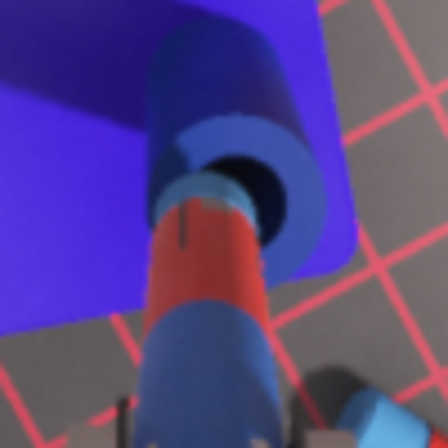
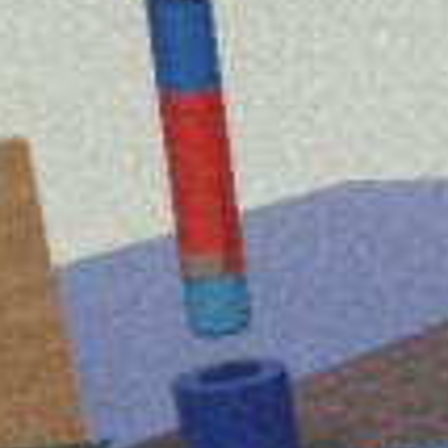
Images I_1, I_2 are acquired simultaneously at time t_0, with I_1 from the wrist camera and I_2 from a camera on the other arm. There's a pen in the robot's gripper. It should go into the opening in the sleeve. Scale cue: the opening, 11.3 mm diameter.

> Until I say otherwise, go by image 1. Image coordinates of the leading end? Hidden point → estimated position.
[204, 221]
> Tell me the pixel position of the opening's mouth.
[236, 205]
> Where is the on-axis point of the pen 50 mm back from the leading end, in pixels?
[207, 417]
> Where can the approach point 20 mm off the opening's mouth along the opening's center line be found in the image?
[247, 272]
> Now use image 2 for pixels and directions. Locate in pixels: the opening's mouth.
[229, 373]
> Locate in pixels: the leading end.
[221, 332]
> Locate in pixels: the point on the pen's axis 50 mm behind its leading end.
[182, 28]
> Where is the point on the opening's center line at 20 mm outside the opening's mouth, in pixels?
[210, 256]
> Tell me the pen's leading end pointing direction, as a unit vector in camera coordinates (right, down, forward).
[0.11, 0.96, 0.24]
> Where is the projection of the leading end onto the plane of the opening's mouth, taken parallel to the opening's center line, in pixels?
[227, 368]
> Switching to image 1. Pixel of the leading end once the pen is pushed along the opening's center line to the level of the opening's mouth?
[202, 201]
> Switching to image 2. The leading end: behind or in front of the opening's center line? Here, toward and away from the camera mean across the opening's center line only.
Behind
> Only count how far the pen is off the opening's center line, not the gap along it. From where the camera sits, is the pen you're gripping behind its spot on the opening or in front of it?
Behind
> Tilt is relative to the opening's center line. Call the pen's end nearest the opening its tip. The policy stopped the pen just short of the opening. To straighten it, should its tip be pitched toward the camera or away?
Its tip should be pitched away from the camera.
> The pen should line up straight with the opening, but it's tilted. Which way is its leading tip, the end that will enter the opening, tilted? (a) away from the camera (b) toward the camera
b
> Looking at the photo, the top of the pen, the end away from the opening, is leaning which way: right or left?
right
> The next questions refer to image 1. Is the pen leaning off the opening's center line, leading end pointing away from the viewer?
Yes
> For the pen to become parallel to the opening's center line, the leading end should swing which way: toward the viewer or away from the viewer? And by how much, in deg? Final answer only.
Toward, 2.8 degrees
